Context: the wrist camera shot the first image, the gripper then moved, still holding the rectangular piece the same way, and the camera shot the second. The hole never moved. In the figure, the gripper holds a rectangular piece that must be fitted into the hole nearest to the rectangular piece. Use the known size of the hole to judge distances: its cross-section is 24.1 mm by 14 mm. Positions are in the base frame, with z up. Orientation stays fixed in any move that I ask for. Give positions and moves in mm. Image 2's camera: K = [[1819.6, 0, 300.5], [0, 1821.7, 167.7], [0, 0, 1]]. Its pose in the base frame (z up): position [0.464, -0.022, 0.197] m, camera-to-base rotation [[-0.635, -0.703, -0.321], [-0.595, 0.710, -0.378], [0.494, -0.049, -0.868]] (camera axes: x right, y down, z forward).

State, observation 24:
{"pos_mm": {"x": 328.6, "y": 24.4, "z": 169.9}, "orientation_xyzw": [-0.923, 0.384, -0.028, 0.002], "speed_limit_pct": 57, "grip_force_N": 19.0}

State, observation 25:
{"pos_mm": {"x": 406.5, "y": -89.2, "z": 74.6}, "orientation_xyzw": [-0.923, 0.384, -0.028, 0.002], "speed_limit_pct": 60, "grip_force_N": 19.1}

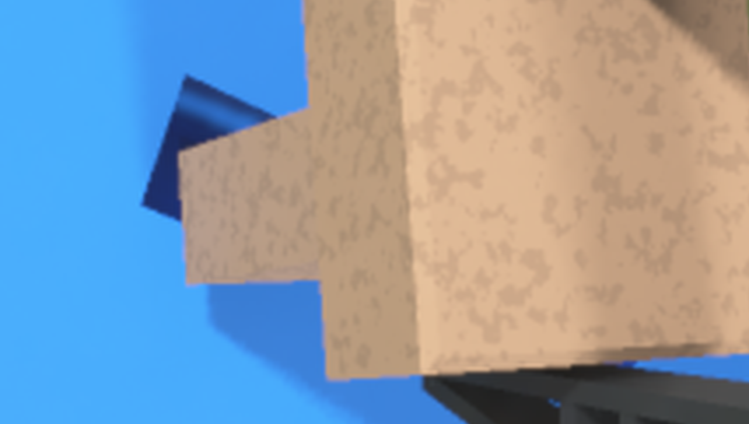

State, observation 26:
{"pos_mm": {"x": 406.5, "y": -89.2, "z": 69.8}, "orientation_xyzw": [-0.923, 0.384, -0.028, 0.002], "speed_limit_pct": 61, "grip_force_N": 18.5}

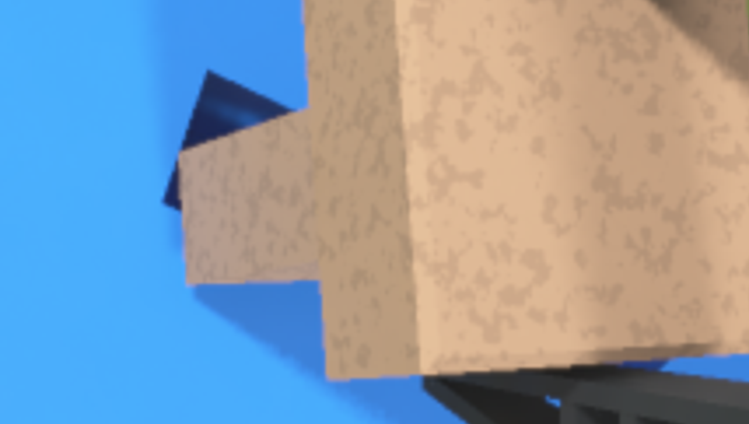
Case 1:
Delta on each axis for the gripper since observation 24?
{"x": 77.9, "y": -113.6, "z": -100.1}
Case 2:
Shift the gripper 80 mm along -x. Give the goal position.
{"x": 326.5, "y": -89.2, "z": 69.8}
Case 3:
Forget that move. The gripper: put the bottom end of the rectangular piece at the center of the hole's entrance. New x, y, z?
{"x": 408.1, "y": -92.5, "z": 67.5}
